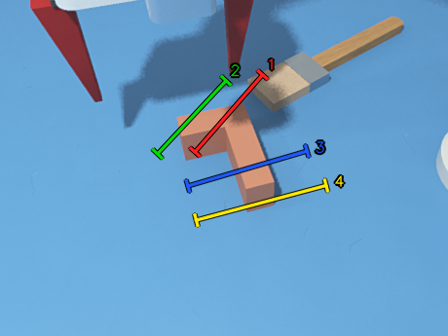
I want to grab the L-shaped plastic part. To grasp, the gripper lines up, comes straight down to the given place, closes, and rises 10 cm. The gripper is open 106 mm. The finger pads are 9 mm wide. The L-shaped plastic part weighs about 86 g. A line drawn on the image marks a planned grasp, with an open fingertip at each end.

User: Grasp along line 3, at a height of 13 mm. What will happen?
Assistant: It's held firmly, and lifts cleanly.
